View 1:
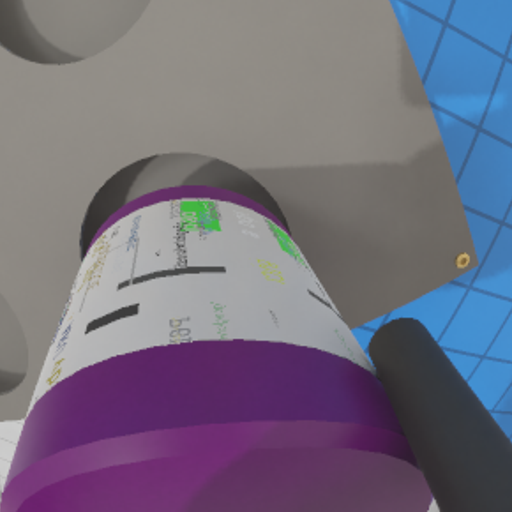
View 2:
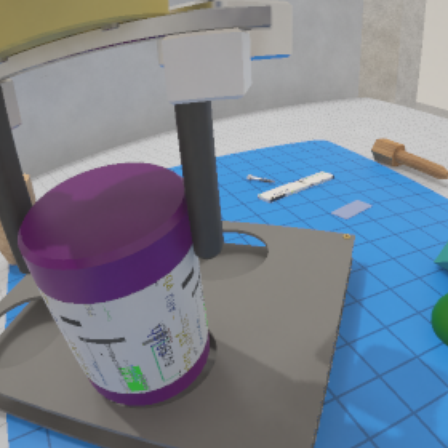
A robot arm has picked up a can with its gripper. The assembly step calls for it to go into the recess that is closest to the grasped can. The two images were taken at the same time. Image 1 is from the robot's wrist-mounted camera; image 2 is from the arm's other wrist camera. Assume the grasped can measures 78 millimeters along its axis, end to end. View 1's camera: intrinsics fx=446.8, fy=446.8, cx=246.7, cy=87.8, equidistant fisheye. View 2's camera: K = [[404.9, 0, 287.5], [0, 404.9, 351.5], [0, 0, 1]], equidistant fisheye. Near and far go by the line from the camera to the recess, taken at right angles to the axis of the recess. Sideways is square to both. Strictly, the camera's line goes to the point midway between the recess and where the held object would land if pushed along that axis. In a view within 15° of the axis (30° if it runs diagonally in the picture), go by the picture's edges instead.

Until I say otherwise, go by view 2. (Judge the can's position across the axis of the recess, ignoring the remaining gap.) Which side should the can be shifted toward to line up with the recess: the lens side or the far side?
the far side
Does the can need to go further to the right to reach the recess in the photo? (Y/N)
Y
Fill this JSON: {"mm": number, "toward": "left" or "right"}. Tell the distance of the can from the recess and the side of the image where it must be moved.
{"mm": 2.1, "toward": "right"}
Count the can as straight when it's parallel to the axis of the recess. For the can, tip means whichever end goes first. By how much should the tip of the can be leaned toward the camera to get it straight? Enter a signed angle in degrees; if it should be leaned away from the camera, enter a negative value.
9°
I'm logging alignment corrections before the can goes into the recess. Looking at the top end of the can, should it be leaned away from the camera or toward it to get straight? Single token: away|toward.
away
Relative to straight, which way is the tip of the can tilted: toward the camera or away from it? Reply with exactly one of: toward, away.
away
